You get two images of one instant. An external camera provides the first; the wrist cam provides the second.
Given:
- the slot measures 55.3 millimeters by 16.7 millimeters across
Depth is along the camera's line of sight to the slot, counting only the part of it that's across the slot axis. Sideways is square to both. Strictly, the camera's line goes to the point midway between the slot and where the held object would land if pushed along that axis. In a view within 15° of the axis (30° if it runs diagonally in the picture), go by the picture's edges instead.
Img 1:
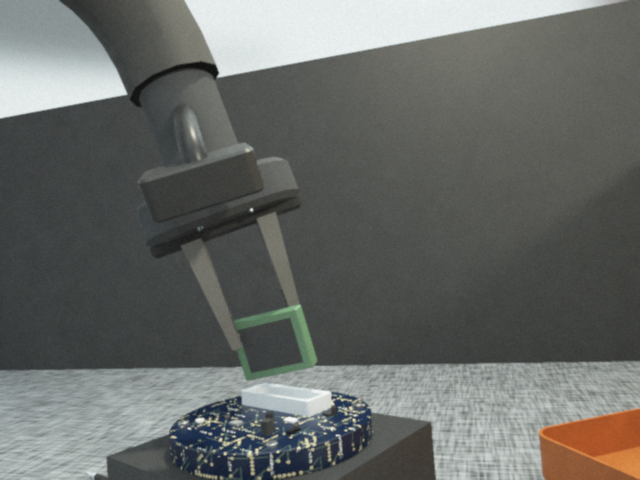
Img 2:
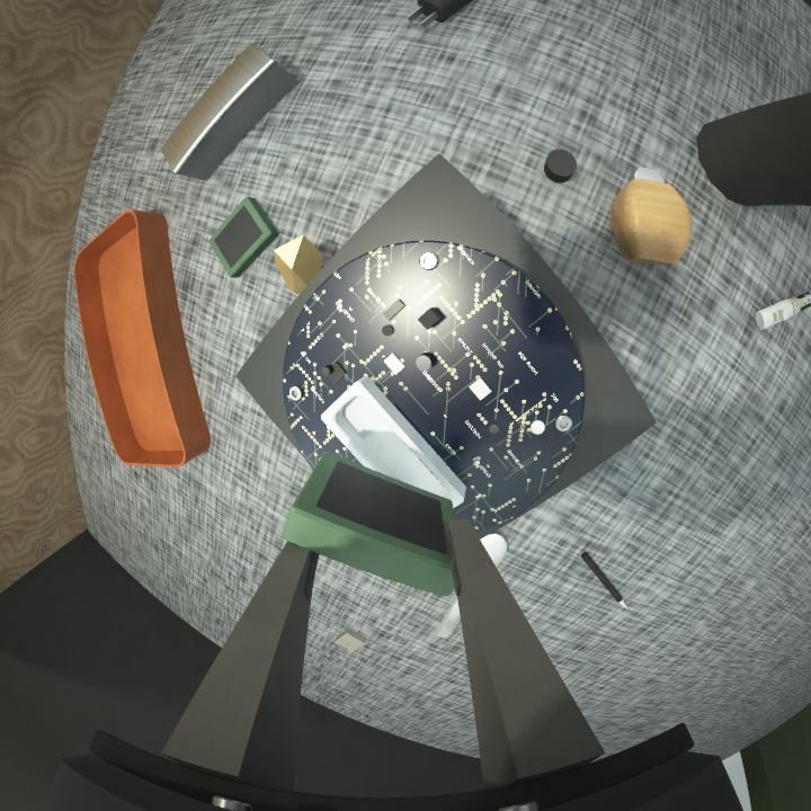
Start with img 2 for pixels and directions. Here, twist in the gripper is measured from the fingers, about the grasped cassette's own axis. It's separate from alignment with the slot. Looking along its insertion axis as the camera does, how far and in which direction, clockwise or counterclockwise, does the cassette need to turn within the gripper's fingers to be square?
It needs to turn 25° counterclockwise in the fingers.

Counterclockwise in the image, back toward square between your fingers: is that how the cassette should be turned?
Yes

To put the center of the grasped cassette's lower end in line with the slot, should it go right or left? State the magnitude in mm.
Left, 3 mm

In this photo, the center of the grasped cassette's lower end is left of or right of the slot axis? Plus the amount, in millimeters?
Right, 3 mm

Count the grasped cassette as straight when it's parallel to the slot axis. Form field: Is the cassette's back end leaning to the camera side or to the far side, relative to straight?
The back end leans 10° to the camera side.

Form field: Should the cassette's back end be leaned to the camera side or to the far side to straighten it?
The back end should be leaned 10° to the far side.

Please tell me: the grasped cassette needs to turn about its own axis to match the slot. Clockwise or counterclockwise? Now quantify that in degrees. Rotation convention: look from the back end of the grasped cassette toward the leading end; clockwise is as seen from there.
Clockwise, 24 degrees

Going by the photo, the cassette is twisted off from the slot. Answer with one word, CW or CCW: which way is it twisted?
CCW

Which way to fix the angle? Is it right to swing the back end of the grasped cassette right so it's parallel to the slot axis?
No

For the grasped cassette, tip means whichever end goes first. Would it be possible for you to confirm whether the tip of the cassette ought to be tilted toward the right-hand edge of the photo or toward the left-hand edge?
It ought to be tilted toward the right-hand edge.

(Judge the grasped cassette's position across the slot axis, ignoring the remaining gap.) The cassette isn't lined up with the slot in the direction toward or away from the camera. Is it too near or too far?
Too far

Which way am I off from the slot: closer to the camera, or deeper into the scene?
Deeper into the scene.
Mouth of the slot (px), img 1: [284, 391]
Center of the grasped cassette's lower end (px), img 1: [281, 371]
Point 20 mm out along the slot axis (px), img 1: [282, 361]
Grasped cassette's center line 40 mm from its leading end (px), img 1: [264, 315]
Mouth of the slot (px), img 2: [391, 459]
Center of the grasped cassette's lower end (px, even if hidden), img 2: [384, 488]
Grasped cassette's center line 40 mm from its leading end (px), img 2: [373, 557]
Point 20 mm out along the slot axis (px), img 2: [375, 485]
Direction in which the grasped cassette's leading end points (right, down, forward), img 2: [0.02, -0.25, 0.97]
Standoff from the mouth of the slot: 12 mm
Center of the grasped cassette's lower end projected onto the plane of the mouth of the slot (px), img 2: [393, 473]
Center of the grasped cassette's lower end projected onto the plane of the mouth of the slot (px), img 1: [283, 389]

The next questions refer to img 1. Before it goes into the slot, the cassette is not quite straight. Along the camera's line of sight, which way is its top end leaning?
Toward the camera

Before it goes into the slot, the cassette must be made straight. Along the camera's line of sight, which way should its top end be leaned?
Away from the camera
